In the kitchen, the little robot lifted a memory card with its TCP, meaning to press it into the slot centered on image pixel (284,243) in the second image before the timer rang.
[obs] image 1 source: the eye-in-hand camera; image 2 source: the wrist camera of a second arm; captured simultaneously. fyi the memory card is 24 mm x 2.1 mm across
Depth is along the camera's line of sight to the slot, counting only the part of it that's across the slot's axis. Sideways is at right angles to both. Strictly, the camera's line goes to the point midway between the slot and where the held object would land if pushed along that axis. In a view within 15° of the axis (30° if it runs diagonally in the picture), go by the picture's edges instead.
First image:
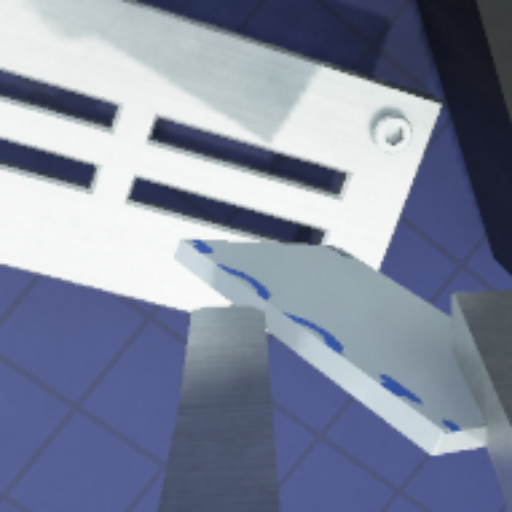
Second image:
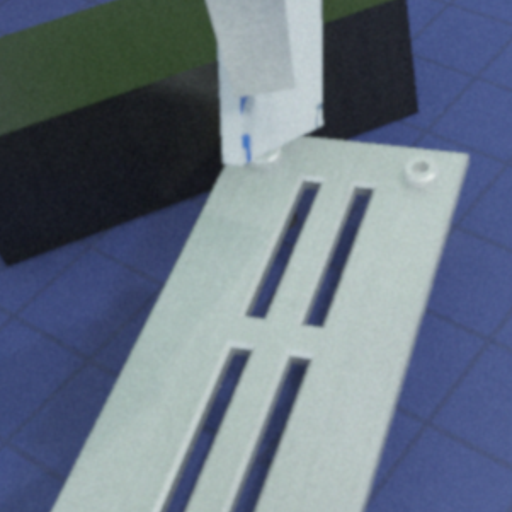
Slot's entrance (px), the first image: (251, 158)
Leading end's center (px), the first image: (260, 251)
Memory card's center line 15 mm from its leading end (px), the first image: (368, 325)
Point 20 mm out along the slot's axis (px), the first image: (292, 221)
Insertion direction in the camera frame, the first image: [-0.18, -0.18, 0.97]
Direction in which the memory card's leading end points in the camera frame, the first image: [-0.64, -0.29, 0.72]
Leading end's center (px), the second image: (277, 143)
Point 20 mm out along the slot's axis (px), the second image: (252, 128)
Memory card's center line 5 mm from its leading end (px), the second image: (276, 99)
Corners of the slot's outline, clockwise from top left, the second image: (302, 177), (321, 179), (264, 317), (242, 314)
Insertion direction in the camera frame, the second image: [0.07, 0.61, 0.79]
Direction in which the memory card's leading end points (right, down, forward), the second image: [-0.03, 0.93, 0.37]
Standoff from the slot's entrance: 20.0 mm
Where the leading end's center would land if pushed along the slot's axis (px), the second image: (306, 258)
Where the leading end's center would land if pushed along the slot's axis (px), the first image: (224, 183)
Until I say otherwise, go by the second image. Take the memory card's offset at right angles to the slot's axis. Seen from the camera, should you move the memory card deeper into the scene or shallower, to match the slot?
Deeper
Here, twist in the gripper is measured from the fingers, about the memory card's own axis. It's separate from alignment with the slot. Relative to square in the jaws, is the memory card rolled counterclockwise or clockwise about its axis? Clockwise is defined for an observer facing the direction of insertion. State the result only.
Clockwise
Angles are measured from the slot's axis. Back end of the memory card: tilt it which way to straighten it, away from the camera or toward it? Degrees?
Toward the camera, 28.1°
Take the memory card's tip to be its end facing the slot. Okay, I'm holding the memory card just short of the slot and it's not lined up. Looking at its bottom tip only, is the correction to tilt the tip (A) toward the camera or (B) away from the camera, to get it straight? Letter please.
B
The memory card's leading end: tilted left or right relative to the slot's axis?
Left
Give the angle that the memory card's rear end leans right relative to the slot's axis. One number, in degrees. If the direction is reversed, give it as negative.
+13.2
